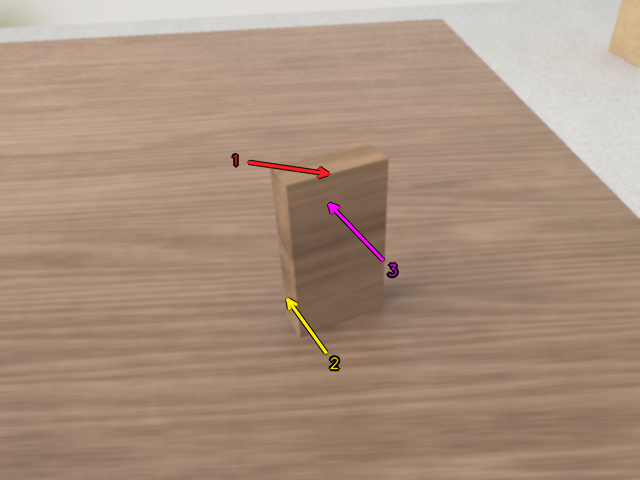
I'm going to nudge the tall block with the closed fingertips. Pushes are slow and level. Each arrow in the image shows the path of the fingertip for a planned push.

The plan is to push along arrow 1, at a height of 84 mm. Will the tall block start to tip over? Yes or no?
Yes
